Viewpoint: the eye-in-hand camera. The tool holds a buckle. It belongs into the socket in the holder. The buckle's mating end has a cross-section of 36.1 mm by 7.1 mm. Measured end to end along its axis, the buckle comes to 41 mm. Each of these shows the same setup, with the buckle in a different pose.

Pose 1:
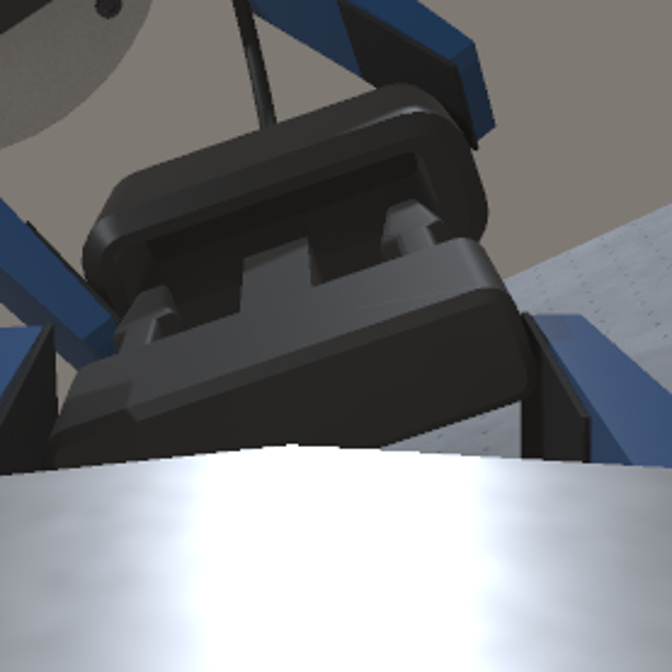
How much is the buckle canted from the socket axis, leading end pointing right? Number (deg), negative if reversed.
0

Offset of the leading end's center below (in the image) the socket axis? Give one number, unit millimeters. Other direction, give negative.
2.5

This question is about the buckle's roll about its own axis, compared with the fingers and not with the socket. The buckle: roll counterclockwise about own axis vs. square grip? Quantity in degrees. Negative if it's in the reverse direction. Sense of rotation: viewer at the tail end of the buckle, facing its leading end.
18

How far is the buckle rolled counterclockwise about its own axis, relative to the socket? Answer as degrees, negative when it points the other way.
0
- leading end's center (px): (286, 275)

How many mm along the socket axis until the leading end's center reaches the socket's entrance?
Unclear from nearly end-on: roughly 1 to 17 mm. A look from the side would settle it.

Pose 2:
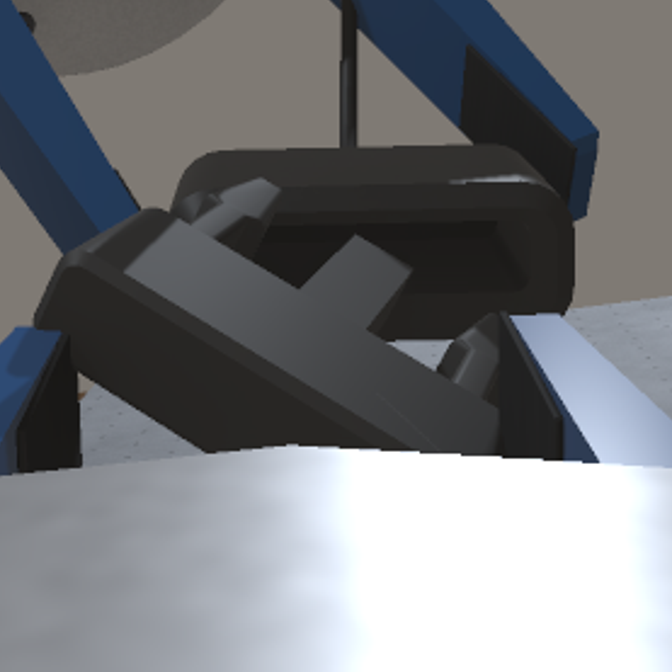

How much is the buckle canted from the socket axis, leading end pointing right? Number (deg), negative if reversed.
18

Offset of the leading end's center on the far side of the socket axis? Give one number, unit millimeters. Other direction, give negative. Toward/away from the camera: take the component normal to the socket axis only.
0.0

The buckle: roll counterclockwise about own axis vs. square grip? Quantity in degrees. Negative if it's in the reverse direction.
-28

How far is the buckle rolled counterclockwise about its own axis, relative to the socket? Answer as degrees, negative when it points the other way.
-28
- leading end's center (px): (371, 277)
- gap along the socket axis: 7.4 mm

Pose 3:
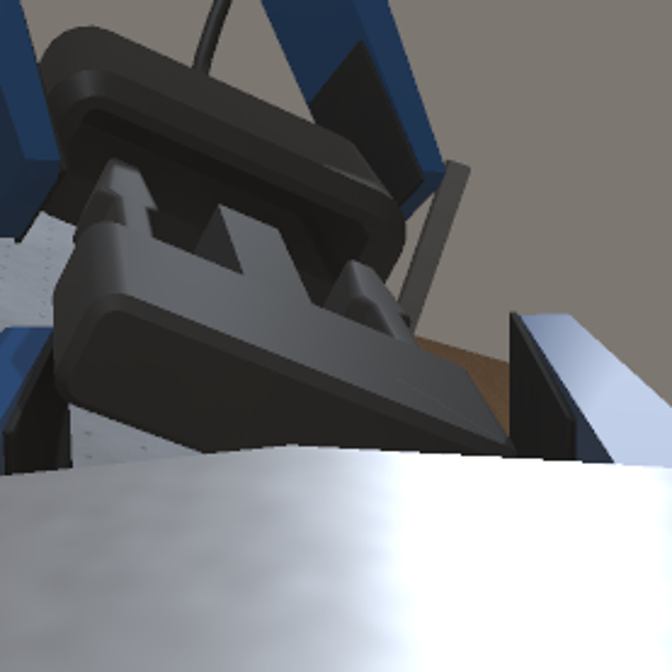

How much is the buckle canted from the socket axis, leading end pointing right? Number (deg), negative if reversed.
0

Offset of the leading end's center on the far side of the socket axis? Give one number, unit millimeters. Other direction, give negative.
0.4

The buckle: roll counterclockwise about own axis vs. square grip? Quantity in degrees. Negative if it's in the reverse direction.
-29

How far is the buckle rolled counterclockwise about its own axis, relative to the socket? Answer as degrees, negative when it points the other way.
0
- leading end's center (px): (232, 243)
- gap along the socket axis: 12.4 mm

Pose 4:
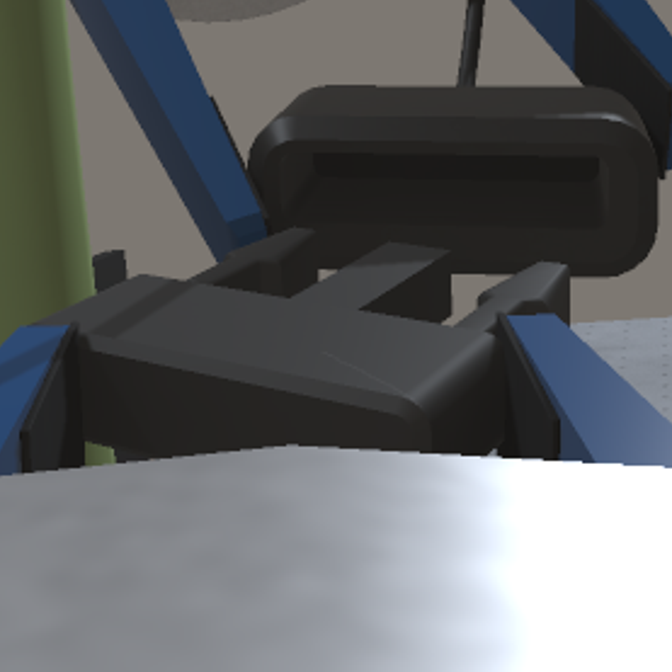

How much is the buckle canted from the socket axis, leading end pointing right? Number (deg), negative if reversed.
20

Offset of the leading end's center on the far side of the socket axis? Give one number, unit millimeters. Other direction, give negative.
6.2

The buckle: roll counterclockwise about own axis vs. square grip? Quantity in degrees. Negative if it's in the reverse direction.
1

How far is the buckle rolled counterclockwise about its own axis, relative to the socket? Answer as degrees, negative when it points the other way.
0
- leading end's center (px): (422, 276)

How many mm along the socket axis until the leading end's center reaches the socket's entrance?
Unclear from nearly end-on: roughly 6 to 23 mm. A look from the side would settle it.

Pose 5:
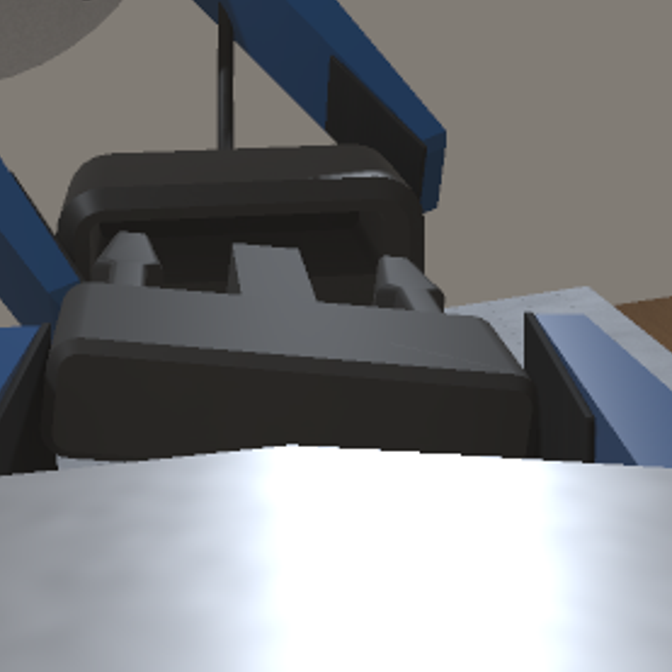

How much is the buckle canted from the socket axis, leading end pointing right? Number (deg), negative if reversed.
0

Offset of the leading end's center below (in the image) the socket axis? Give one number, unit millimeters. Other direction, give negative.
-3.3

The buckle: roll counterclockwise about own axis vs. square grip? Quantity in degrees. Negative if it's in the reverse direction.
-8

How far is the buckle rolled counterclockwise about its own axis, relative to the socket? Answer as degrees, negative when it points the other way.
-8
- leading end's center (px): (261, 276)
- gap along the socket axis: 24.4 mm
